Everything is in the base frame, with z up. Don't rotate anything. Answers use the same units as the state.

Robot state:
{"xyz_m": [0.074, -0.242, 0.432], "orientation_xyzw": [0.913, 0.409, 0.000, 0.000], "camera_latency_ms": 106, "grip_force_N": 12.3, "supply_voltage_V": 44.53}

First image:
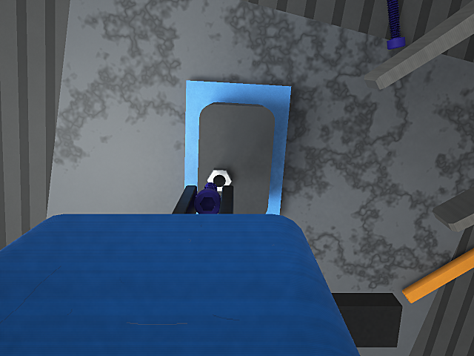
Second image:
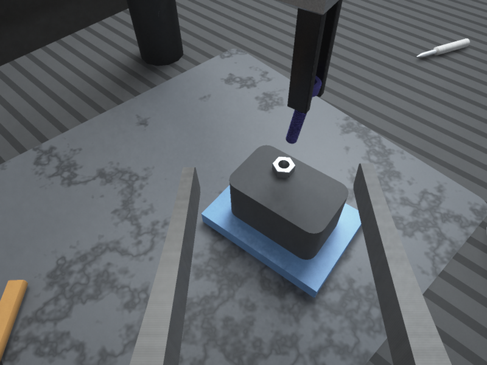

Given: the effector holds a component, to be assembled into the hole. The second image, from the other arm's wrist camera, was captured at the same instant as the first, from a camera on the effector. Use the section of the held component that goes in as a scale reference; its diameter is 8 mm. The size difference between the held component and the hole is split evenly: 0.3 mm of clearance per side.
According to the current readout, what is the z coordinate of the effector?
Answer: 0.432

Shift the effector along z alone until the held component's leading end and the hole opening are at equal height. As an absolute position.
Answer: [0.074, -0.242, 0.409]

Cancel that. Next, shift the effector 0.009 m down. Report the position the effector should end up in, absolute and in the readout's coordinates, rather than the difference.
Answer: [0.074, -0.242, 0.423]
